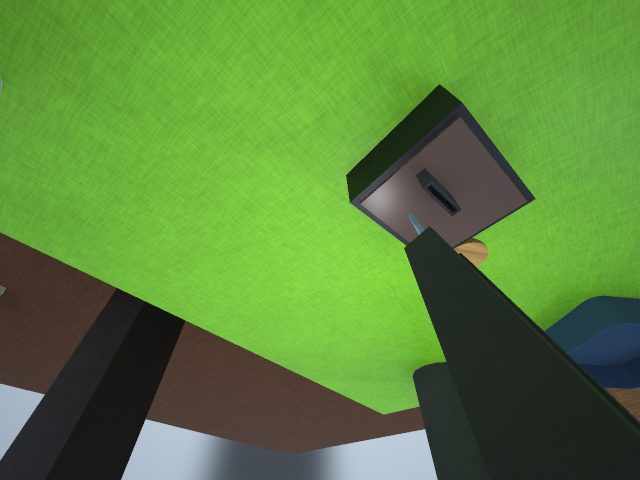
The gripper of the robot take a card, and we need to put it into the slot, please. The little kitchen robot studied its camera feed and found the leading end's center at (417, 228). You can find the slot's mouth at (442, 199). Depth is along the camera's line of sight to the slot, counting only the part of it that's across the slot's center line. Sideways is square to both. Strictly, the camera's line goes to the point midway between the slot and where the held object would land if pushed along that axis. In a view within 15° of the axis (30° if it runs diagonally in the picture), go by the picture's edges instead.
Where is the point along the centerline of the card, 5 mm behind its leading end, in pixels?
(420, 232)
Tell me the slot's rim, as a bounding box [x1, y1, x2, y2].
[427, 185, 457, 213]
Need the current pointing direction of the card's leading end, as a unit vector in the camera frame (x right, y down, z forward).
[-0.11, -0.57, 0.82]
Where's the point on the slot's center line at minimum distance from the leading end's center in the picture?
(445, 204)
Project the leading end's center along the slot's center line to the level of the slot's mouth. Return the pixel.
(415, 223)
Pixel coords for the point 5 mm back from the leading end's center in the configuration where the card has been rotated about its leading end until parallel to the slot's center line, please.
(419, 233)
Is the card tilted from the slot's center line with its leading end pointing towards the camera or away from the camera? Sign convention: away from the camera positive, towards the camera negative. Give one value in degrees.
2.9
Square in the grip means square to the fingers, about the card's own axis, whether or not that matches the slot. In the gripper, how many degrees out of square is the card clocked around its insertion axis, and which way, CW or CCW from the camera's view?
16.0° CW
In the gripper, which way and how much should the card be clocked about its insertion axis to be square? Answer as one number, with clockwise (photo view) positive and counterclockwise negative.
-16.0°
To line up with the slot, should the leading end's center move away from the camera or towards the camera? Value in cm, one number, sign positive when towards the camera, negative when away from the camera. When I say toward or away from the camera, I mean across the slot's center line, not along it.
0.75
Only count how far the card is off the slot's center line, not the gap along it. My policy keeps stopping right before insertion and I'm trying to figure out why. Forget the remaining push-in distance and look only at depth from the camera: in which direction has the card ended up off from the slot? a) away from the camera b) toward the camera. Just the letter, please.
a
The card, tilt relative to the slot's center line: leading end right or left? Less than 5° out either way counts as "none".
left
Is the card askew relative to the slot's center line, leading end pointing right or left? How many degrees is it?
left, 9.6°
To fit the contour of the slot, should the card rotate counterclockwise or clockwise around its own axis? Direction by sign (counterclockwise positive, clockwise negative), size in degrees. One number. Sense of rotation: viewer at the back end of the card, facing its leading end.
16.0
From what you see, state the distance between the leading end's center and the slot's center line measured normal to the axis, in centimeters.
1.96 cm
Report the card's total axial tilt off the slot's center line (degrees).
10.0°
